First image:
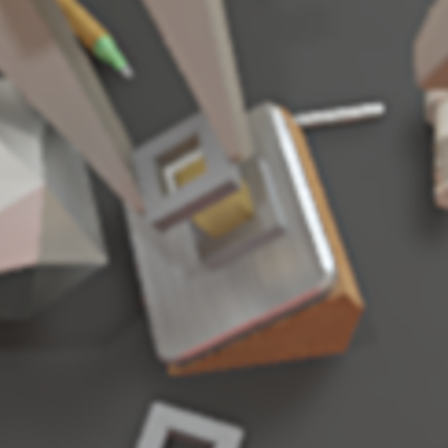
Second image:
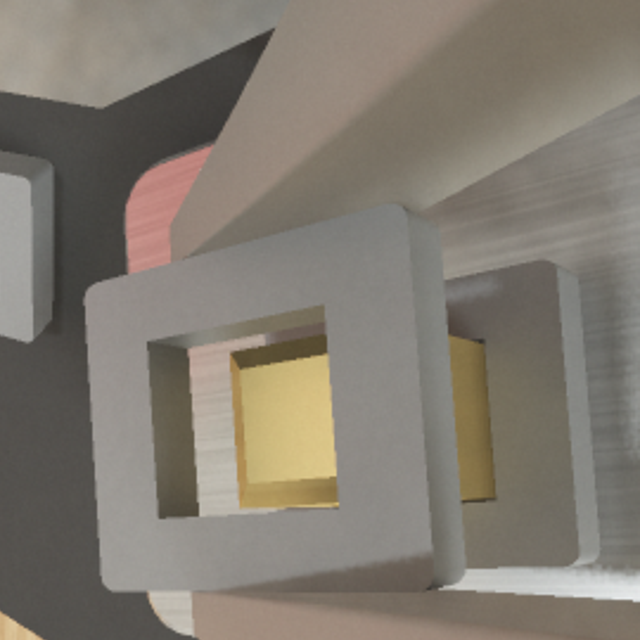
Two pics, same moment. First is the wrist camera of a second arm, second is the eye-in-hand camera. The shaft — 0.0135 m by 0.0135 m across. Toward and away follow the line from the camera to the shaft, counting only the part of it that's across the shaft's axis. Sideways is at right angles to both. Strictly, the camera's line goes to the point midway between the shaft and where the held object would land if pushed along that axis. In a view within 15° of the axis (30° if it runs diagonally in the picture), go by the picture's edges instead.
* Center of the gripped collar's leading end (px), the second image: (275, 422)
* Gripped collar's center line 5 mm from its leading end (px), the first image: (182, 167)
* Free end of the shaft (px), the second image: (299, 419)
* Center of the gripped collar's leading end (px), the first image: (191, 176)
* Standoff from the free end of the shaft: 1.7 mm
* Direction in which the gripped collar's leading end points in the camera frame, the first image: [0.56, 0.36, 0.75]
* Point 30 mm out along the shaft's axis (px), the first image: (132, 120)
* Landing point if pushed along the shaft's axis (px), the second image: (286, 423)
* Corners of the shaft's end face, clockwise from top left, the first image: (175, 171), (204, 154), (212, 181), (182, 198)
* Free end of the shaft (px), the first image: (193, 176)
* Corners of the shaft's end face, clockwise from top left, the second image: (240, 369), (355, 349), (364, 474), (247, 483)
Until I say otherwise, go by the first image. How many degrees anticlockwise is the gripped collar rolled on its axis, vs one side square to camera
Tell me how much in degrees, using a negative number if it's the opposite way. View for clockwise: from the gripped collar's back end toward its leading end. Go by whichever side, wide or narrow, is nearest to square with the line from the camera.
-24
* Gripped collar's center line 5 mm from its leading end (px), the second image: (243, 419)
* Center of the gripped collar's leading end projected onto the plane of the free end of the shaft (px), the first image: (194, 179)
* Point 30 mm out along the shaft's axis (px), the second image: (54, 396)
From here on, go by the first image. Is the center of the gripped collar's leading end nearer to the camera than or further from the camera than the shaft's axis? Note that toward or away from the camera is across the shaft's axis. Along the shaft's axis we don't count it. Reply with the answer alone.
Nearer
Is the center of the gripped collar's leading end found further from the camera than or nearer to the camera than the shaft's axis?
Nearer
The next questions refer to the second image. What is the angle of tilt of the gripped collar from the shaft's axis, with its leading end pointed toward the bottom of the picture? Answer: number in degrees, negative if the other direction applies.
0
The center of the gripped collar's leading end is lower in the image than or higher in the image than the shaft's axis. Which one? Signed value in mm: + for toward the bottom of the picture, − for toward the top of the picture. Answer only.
+0.4
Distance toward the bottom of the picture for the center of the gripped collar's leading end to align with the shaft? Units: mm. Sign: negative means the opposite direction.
-0.4
